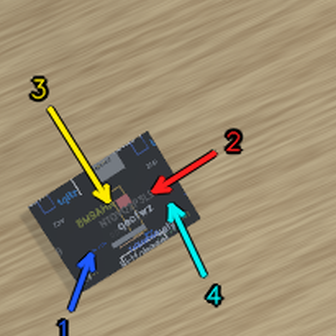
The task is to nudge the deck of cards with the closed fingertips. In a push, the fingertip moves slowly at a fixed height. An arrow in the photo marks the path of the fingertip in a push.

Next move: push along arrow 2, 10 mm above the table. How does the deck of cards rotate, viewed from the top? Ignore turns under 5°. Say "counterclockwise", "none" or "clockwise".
none
